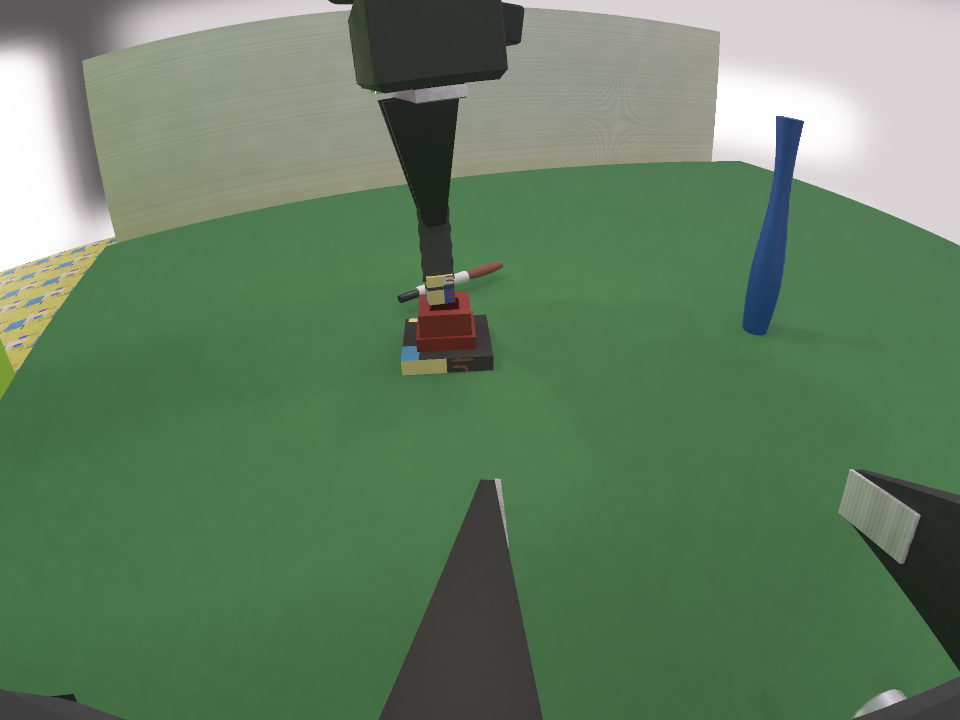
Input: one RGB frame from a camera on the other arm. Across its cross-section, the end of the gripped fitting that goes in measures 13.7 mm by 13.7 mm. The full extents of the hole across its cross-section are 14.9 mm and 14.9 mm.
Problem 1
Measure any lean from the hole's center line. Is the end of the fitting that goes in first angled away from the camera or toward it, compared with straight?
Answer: toward
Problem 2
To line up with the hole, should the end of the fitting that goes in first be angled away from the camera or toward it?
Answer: away
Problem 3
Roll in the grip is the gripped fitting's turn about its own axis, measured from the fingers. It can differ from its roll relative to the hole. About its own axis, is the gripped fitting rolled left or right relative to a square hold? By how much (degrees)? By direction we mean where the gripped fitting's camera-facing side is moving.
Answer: 2 deg left
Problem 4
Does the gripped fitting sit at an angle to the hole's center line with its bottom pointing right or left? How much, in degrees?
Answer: 1 deg right
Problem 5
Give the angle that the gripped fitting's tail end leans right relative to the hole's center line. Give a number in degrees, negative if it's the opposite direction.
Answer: -1
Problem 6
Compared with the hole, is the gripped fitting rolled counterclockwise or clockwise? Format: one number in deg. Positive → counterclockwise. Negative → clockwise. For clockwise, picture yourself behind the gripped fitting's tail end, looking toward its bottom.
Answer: +10
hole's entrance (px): (444, 303)
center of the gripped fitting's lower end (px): (440, 301)
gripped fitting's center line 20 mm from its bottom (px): (437, 264)
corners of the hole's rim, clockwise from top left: (430, 298), (457, 297), (458, 309), (430, 310)
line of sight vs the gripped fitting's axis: 77 deg
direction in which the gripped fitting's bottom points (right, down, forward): [0.06, 0.94, 0.34]
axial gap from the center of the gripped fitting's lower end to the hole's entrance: 1.5 mm
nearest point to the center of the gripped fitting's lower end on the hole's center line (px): (444, 301)
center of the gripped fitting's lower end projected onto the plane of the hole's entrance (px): (440, 303)
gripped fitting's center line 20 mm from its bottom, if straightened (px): (438, 266)
